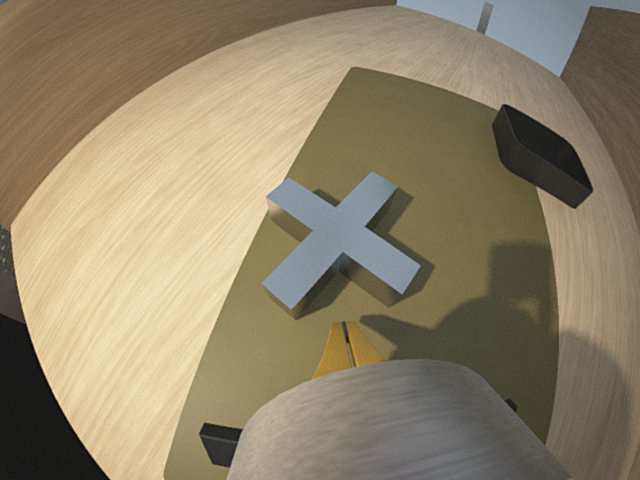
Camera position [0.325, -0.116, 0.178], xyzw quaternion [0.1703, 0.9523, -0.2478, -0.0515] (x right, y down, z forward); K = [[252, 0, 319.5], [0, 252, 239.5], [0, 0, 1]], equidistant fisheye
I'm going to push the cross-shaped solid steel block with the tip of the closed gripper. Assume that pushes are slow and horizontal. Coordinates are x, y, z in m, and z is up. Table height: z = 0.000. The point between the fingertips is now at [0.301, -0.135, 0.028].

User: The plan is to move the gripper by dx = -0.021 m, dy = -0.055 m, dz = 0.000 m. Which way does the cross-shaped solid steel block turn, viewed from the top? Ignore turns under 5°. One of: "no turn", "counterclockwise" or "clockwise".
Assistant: no turn

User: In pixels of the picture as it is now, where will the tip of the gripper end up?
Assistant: [340, 238]

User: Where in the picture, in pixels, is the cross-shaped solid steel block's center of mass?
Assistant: [337, 240]
